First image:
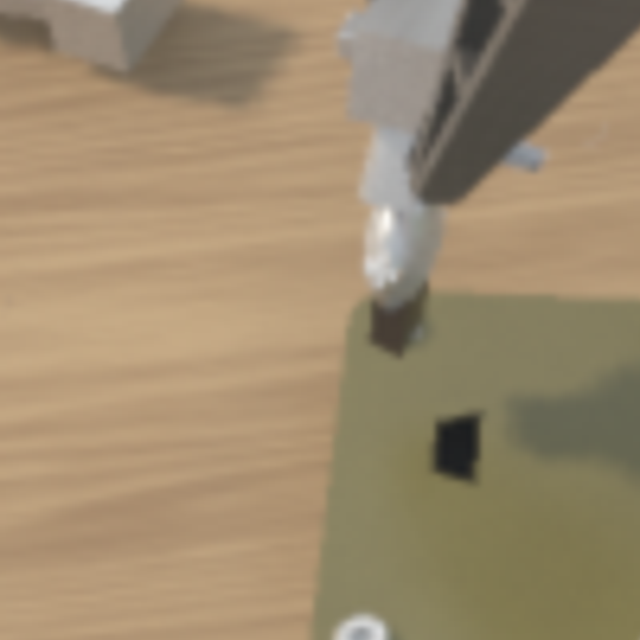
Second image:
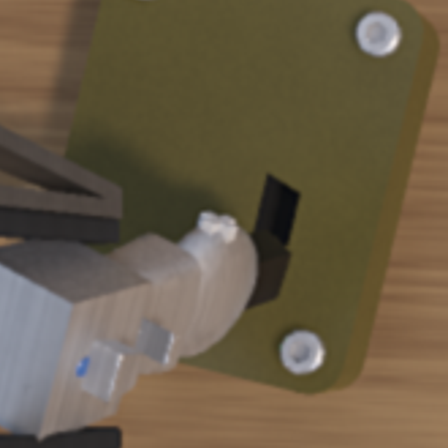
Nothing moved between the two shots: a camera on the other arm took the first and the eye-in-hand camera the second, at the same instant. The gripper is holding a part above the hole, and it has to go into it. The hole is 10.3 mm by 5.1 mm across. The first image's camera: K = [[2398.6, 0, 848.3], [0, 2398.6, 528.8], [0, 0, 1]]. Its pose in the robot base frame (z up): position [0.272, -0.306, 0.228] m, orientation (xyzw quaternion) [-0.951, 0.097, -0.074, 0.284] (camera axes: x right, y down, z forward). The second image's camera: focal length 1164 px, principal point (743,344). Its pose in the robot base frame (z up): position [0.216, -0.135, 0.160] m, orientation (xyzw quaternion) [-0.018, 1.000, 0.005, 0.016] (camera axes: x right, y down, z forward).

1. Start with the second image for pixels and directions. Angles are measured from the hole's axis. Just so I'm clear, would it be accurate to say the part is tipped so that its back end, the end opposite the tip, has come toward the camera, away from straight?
No
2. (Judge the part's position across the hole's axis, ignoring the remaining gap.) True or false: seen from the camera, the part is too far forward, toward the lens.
True
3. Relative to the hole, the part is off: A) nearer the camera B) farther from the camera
A
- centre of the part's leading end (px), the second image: (272,268)
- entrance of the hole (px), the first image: (456,447)
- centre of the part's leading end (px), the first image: (395,333)
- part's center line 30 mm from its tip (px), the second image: (87,325)
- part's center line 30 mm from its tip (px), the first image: (420,93)
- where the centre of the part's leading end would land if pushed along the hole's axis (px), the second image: (311,273)
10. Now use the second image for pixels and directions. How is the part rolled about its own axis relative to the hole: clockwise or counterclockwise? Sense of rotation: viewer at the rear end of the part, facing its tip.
clockwise
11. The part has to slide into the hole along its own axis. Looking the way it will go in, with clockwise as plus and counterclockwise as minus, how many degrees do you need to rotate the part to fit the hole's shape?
-12°
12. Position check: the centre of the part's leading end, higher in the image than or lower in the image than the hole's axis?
lower
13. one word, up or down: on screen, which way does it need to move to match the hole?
up
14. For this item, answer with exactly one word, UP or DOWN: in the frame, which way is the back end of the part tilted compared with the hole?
DOWN
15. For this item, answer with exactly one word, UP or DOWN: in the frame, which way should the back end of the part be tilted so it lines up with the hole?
UP
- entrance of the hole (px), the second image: (276,214)
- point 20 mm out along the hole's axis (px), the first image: (446,335)
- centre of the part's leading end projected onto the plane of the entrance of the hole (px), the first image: (402,399)
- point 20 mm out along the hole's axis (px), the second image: (201,197)
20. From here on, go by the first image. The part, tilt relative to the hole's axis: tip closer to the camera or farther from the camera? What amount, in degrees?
closer, 15°
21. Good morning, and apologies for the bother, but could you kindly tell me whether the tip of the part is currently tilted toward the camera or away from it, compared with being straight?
Toward
